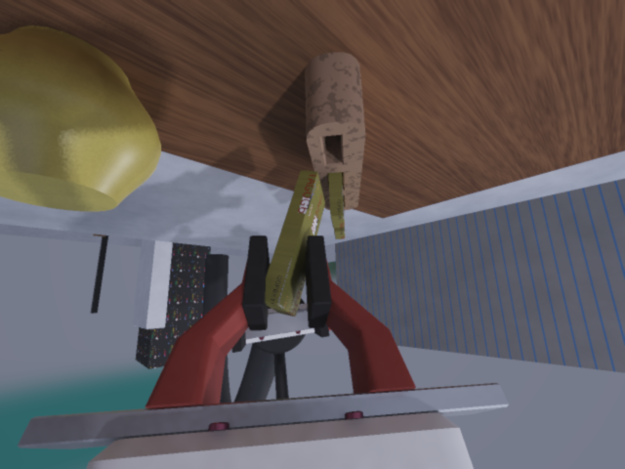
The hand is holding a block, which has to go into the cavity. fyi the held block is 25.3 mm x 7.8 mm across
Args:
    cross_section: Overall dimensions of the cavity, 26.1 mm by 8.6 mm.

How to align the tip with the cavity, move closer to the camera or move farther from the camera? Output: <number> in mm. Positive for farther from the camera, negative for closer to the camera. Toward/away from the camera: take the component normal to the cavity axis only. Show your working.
Tip at (314, 187), cavity at (332, 152)
Gap along the axis ≈ 18.9 mm
Pushed straight in, it lands at (313, 152)
Its miss has a component of 1.0 px closer to the camera
Scale that way ≈ 1.08 px/mm
Offset = 1.0 / 1.08 = 0.9 mm
So: 0.9
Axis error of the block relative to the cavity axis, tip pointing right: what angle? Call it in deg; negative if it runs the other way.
15
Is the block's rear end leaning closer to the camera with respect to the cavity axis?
Yes
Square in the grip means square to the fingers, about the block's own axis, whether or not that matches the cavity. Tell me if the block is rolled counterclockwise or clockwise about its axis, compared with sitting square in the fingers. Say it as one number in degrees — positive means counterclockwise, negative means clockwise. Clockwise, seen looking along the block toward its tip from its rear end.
16
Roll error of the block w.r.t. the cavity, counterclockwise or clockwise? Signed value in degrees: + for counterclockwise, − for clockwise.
4
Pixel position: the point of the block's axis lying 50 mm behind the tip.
(285, 287)
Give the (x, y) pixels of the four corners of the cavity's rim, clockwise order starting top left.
(321, 137), (340, 135), (342, 164), (326, 165)
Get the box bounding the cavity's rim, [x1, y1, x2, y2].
[321, 135, 342, 165]
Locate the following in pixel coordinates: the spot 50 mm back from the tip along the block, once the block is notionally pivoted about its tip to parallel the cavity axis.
(317, 293)
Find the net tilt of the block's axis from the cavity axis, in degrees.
19 deg
